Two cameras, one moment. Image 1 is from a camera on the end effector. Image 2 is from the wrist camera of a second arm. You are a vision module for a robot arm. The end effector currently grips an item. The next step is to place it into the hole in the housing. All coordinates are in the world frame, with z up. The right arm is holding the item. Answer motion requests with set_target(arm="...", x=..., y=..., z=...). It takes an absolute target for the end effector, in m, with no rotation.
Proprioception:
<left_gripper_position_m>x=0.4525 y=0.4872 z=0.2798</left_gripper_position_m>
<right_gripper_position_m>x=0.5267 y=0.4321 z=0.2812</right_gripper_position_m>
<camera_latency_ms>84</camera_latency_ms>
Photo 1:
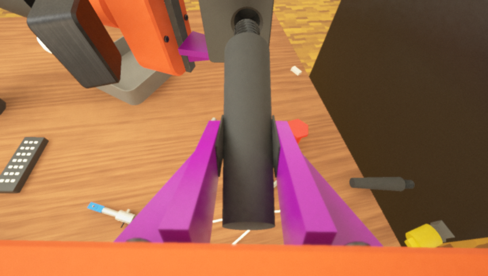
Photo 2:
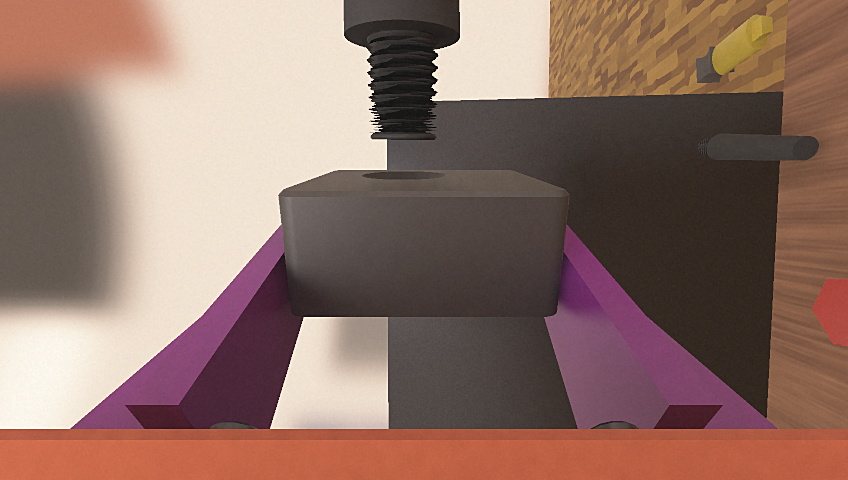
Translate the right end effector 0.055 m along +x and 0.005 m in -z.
set_target(arm="right", x=0.5817, y=0.4321, z=0.2762)
